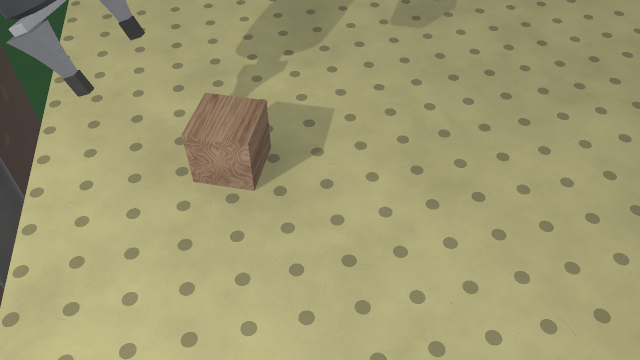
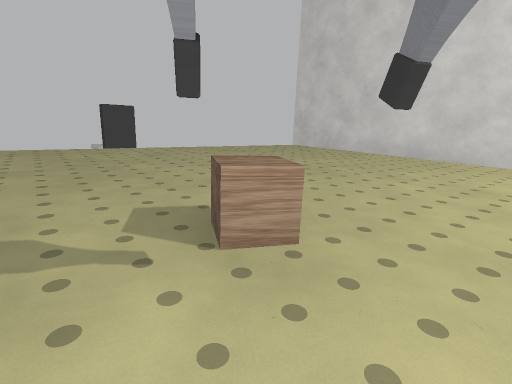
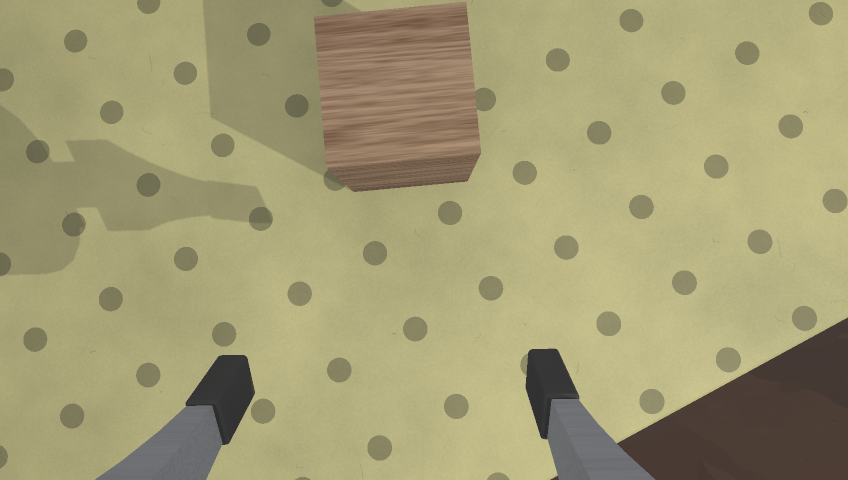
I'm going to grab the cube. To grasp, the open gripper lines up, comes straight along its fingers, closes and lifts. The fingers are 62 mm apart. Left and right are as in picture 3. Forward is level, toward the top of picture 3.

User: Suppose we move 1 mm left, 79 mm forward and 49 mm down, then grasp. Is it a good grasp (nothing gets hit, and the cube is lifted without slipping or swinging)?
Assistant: Yes.
